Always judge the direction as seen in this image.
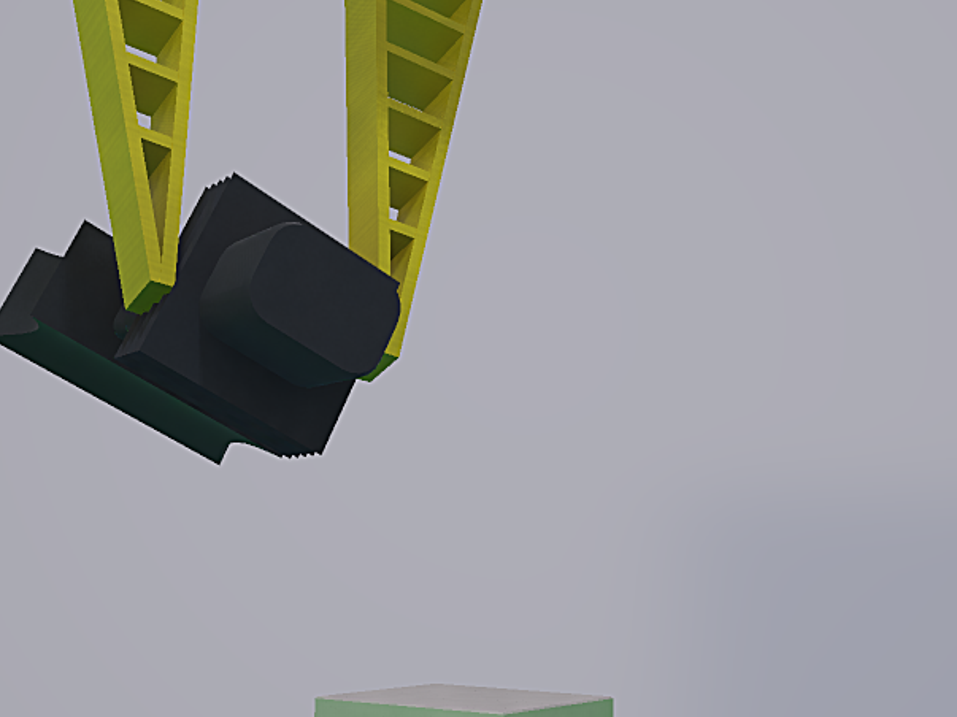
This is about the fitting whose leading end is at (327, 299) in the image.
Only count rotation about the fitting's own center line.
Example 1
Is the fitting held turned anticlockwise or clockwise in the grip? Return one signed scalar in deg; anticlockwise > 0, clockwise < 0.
-14
